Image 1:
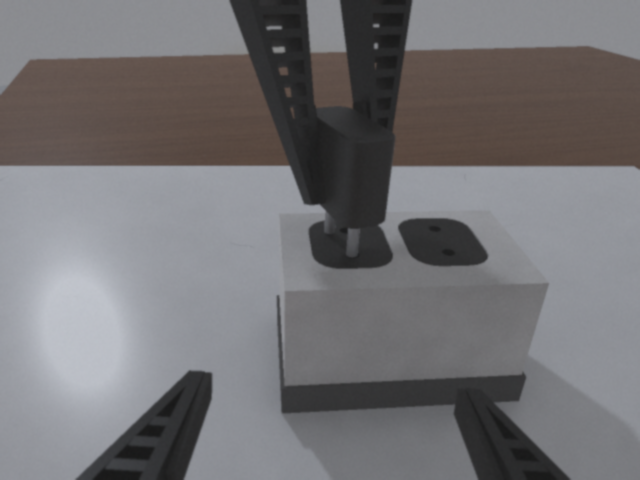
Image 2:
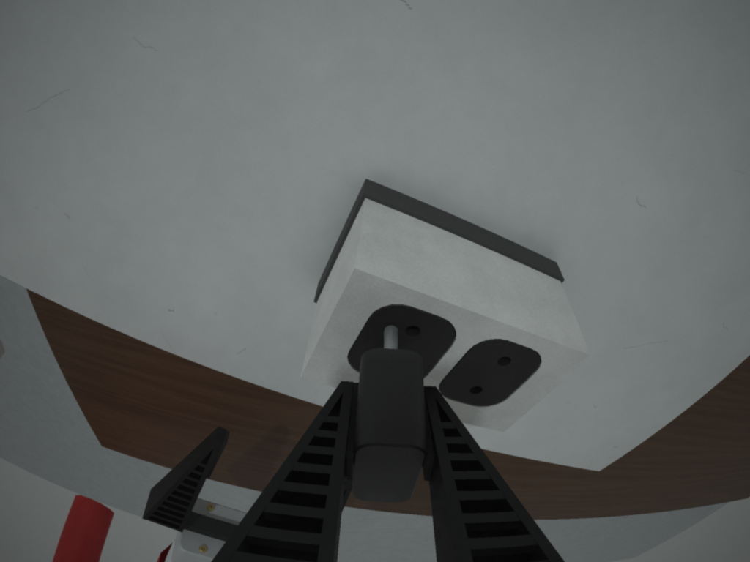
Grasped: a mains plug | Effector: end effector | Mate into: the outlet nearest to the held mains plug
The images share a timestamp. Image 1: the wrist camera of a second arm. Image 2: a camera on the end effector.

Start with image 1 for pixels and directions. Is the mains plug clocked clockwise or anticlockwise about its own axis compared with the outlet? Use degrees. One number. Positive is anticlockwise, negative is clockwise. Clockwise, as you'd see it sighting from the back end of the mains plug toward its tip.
20
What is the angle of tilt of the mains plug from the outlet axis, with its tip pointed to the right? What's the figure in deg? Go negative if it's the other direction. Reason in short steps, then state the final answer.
Tip at [340, 243]
30 mm back along its center line: [345, 172]
If it were straight, that would be at [344, 171]
The difference has a component of 1.4 px to the right
At about 2.76 px/mm, that's 1.4 / 2.76 = 0.5 mm
Its back end leans asin(0.5 / 30) = 1° that way, so its tip points to the left
Answer: -1
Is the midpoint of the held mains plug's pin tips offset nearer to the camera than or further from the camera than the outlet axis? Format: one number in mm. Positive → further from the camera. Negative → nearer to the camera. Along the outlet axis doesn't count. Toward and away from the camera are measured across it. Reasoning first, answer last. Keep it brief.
Image 1: tip at [340, 243], outlet at [349, 242]
Image 2: tip at [388, 348], outlet at [400, 348]
Let g be the gap along the axis, d the offset away from image 1's camera, and s the offset to the right in image 1
s ≈ -3.5 mm
In image 1 it looks -0.8 mm out along the axis: 0.87 g + 0.5 d = -0.8
In image 2 it looks -0.1 mm out along the axis: 0.74 g - 0.55 d + 0.38 s = -0.1
Solving: g = 0.2 mm, d = -2.0 mm
Answer: -2.0
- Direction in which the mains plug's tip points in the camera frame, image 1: [-0.05, 0.86, 0.51]
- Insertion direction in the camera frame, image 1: [-0.03, 0.86, 0.51]
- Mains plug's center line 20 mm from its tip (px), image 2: [387, 395]
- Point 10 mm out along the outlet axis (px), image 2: [400, 371]
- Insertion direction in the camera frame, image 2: [0.05, -0.63, 0.78]
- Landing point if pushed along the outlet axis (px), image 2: [388, 347]
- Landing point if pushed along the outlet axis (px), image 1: [340, 244]
